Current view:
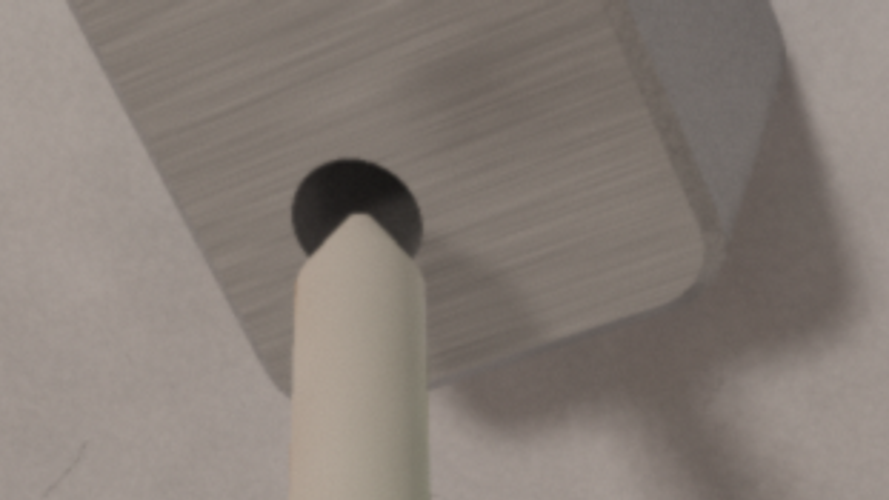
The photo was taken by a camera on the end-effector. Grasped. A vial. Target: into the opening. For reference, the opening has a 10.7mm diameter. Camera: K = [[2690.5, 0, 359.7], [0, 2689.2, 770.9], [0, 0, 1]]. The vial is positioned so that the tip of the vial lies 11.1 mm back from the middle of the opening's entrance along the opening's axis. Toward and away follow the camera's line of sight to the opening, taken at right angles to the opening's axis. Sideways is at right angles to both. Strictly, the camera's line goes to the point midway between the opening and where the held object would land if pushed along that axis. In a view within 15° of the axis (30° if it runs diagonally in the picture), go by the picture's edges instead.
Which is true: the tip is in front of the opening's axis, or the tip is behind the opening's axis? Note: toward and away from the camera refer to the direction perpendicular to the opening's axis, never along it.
In front
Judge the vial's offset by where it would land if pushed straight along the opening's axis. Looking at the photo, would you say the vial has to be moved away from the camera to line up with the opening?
Yes
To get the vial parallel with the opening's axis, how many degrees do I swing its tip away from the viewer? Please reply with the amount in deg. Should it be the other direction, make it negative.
0
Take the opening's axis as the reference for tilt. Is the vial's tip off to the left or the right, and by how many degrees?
The left, 16°
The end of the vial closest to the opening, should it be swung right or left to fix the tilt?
It should be swung right.
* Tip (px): (360, 226)
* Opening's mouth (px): (356, 222)
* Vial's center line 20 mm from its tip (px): (360, 390)
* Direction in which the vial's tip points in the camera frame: [0.00, -0.71, 0.71]
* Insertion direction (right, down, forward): [0.25, -0.59, 0.77]
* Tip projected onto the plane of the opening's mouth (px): (395, 165)
